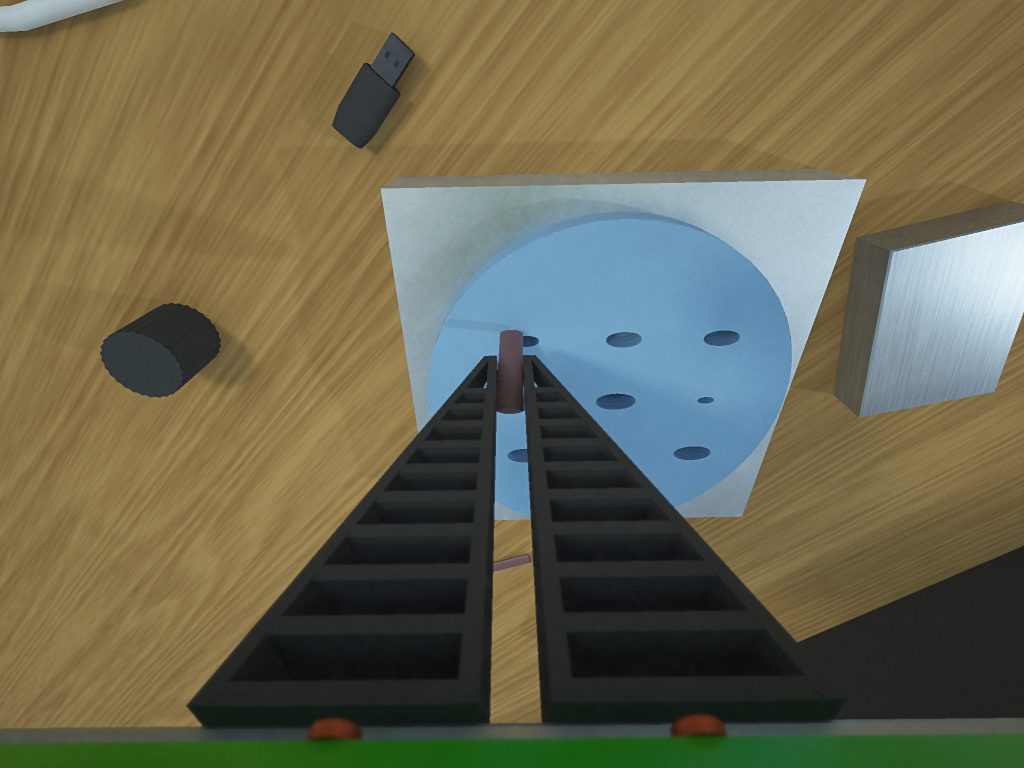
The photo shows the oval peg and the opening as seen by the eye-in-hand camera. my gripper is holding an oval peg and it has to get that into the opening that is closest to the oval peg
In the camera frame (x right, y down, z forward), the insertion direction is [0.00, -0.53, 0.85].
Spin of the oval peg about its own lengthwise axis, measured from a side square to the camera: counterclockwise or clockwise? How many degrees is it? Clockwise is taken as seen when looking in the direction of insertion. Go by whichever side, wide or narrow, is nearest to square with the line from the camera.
1.9° counterclockwise
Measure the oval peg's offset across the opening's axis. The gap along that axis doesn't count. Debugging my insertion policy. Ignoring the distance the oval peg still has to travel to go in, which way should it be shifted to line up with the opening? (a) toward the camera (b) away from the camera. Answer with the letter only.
b
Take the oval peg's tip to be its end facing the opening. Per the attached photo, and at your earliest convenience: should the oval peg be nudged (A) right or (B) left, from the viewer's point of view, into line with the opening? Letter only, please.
A
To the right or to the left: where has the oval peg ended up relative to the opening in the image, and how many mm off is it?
To the left, 5.1 mm
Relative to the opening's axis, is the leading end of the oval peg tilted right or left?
Right
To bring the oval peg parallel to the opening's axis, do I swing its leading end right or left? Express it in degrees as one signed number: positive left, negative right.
1.8
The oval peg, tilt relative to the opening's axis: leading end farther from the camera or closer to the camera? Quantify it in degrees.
7.9° closer
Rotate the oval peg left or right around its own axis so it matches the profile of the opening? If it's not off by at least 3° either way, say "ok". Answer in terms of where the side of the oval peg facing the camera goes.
ok
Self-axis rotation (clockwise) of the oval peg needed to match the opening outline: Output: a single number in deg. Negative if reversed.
0.0
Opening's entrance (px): [526, 341]
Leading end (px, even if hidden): [511, 332]
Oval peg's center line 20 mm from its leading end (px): [510, 368]
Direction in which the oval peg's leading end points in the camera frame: [0.02, -0.64, 0.77]
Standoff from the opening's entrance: 2.3 mm
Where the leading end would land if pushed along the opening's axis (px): [511, 330]
